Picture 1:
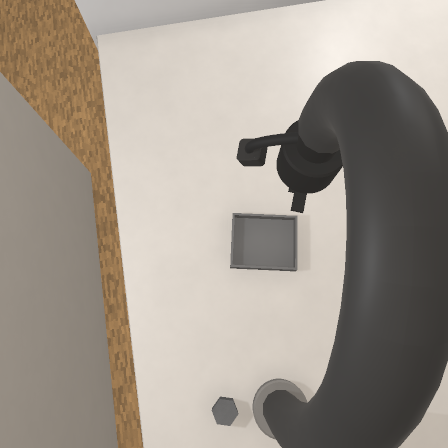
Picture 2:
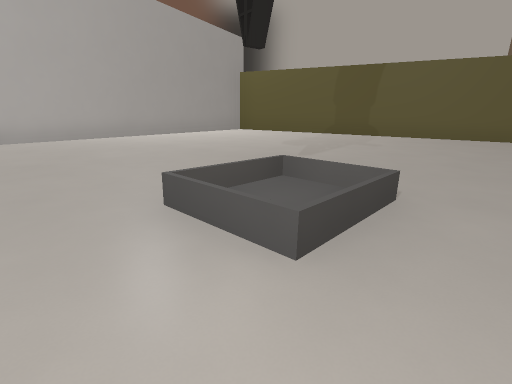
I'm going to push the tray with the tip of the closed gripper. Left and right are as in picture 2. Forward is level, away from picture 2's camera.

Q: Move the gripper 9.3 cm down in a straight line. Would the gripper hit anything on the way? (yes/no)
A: no
